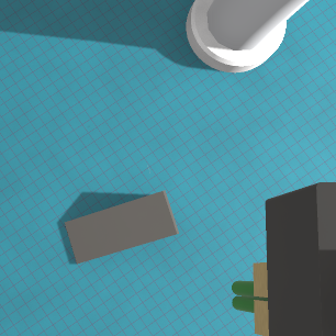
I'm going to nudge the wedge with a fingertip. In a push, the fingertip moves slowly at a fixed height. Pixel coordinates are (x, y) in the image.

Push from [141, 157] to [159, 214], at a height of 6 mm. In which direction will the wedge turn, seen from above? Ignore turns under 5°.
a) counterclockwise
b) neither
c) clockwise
c

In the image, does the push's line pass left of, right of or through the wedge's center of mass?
Right of it

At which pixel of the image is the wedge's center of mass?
[132, 224]
